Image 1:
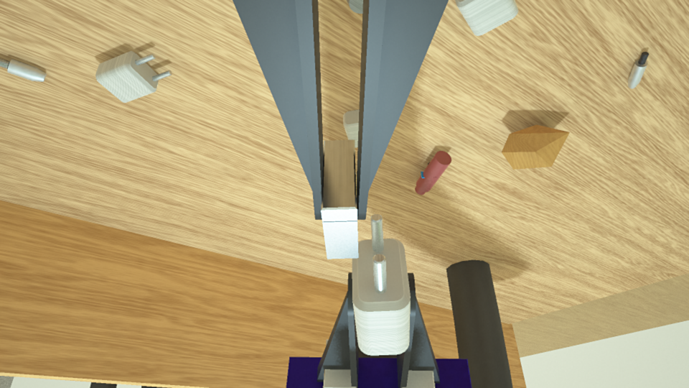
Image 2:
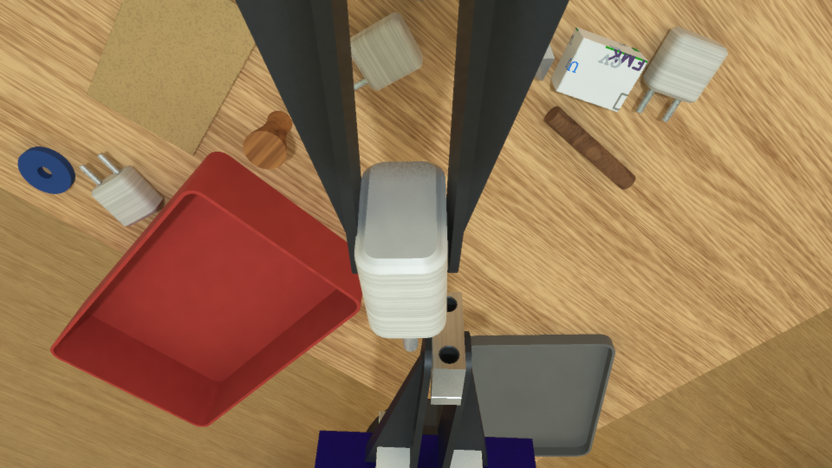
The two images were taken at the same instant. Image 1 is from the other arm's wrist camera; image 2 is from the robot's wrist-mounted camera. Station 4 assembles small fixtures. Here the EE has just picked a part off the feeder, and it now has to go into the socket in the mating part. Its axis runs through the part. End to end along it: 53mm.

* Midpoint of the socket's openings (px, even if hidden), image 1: (342, 222)
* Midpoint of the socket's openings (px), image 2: (448, 328)
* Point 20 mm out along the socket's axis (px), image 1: (345, 255)
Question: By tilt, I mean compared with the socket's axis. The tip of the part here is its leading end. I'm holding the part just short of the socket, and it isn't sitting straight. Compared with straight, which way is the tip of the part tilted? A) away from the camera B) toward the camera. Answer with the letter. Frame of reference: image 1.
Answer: A
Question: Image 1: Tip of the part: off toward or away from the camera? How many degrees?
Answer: Away, 6°
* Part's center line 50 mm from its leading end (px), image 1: (381, 316)
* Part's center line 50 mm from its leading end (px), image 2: (402, 215)
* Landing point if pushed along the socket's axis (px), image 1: (378, 223)
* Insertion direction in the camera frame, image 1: [-0.04, -0.67, -0.75]
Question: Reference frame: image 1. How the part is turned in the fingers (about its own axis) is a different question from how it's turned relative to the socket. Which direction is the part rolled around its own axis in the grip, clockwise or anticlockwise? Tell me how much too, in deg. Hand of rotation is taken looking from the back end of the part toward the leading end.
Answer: Clockwise, 2°
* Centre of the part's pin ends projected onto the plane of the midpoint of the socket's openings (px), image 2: (411, 330)
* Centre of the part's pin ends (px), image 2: (411, 317)
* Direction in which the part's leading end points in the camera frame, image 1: [-0.09, -0.73, -0.67]
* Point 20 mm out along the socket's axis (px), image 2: (452, 290)
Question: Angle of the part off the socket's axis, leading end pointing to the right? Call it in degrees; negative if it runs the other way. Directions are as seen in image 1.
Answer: -3
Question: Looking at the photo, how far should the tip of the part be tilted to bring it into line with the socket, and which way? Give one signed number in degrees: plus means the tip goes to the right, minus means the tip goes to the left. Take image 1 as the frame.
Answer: 3°
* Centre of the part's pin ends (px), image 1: (377, 236)
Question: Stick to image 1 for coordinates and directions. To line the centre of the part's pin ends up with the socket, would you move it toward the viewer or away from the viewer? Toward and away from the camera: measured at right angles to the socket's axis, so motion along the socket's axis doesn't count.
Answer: Away
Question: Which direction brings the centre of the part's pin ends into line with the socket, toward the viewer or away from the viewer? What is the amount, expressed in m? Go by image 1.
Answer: Away, 0.001 m
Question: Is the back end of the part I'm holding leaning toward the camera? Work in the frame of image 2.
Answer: Yes.
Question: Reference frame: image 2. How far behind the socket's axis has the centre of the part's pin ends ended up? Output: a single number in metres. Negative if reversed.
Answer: -0.002
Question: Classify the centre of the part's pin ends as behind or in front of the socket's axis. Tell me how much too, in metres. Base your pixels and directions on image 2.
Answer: In front, 0.002 m
